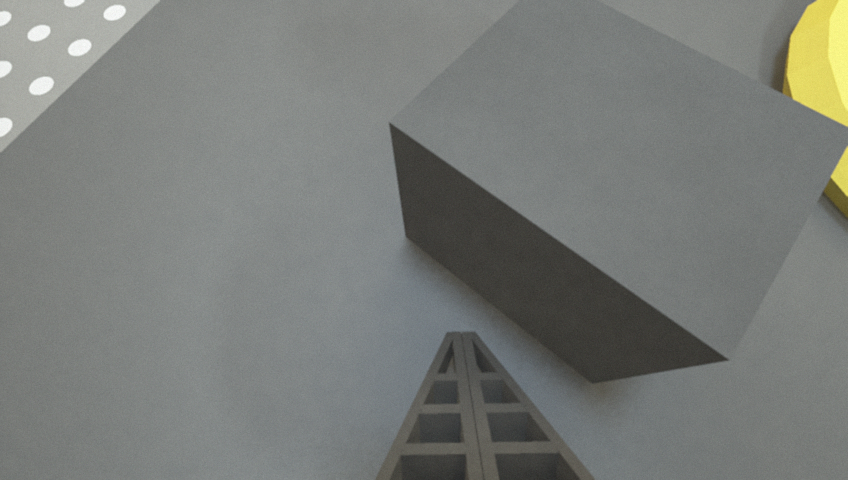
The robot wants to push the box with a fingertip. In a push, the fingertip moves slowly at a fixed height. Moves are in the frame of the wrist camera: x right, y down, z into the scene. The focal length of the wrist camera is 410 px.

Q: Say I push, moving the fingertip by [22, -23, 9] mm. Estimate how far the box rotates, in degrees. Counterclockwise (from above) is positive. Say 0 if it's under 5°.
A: 0

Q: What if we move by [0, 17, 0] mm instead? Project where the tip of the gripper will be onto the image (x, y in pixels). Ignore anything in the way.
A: [460, 392]

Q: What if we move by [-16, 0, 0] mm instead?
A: [412, 339]
